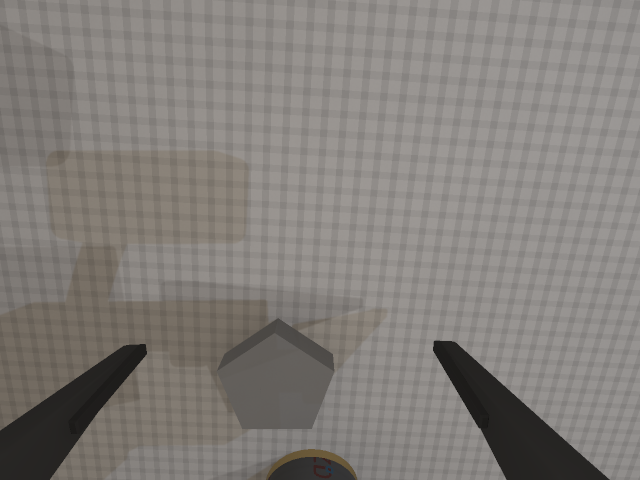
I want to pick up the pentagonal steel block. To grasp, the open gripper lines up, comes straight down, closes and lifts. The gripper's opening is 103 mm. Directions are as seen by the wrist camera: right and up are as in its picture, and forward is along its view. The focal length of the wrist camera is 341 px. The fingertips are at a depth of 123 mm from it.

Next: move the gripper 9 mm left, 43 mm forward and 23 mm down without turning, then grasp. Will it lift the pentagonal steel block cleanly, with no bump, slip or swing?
Yes.

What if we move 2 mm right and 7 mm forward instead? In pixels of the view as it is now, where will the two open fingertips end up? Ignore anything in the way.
[160, 342] and [431, 339]

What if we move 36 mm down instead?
[147, 448] and [432, 444]
